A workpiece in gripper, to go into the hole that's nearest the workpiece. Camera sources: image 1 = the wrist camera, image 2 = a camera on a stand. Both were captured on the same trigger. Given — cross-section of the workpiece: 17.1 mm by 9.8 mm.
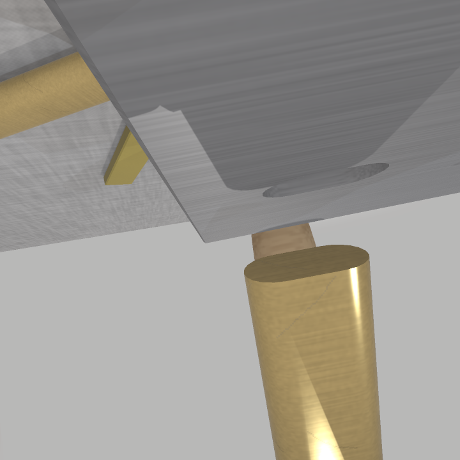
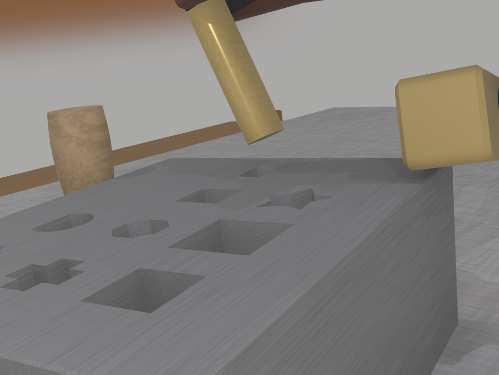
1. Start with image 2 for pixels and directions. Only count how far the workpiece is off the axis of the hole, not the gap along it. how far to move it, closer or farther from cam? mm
closer, 4.5 mm

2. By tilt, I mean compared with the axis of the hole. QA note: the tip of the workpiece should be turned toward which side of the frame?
Left

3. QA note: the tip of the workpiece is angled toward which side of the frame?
Right

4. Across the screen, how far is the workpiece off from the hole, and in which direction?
2.8 mm to the right

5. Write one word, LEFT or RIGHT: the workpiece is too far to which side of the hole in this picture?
RIGHT

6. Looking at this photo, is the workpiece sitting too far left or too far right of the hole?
It's sitting too far right.

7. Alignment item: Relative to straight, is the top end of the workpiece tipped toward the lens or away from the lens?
The top end is tipped 12° away from the lens.
